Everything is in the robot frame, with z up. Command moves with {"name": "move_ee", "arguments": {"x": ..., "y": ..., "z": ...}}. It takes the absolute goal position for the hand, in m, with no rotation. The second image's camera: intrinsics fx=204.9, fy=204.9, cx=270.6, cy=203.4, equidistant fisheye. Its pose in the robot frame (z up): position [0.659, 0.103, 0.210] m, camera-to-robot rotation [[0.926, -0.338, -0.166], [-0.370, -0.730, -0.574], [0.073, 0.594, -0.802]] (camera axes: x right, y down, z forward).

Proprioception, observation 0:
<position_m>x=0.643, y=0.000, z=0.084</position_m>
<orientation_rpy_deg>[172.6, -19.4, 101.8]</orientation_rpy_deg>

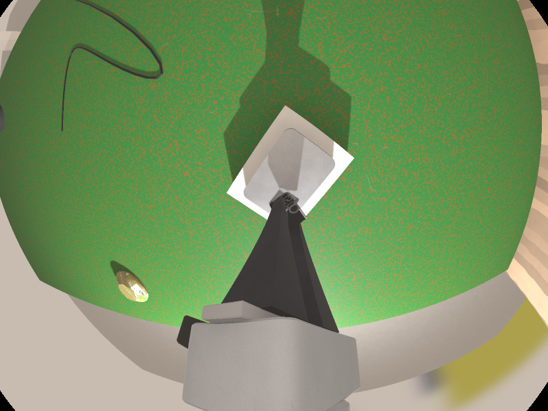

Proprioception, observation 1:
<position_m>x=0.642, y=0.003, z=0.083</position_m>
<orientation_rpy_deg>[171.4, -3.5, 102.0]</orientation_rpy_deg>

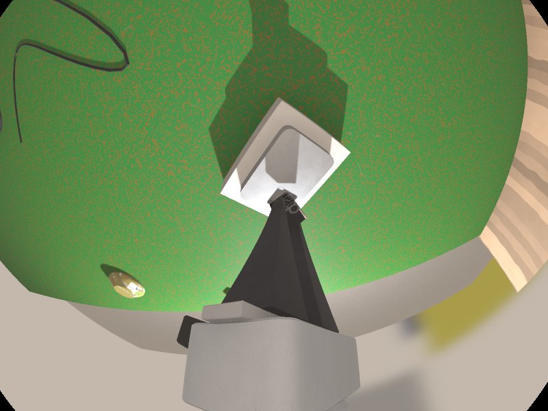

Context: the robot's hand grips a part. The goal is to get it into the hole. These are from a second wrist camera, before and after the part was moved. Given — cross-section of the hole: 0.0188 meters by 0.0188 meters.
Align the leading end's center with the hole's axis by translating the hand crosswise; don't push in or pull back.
{"name": "move_ee", "arguments": {"x": 0.642, "y": 0.003, "z": 0.083}}

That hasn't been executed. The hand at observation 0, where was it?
x=0.643, y=0.000, z=0.084

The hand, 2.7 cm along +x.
{"name": "move_ee", "arguments": {"x": 0.669, "y": 0.003, "z": 0.083}}
